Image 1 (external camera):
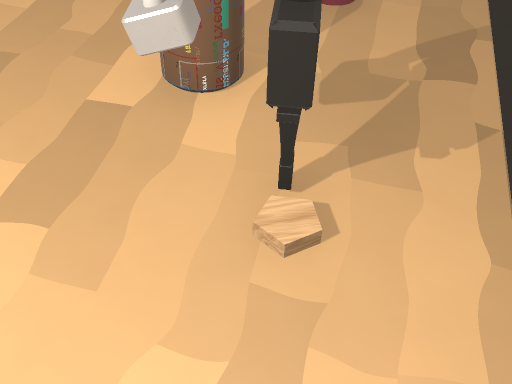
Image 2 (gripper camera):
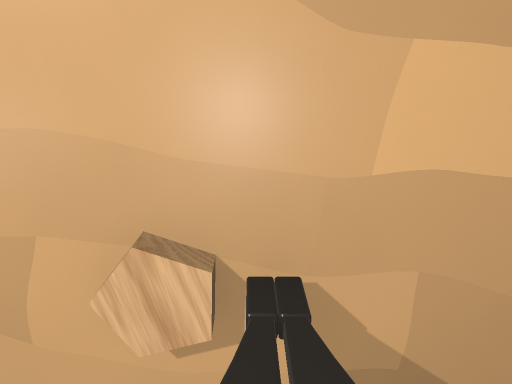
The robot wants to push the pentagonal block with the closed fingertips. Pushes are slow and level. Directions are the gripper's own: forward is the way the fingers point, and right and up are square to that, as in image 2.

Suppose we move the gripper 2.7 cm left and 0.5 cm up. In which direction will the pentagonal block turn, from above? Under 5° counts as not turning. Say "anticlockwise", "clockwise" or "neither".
anticlockwise
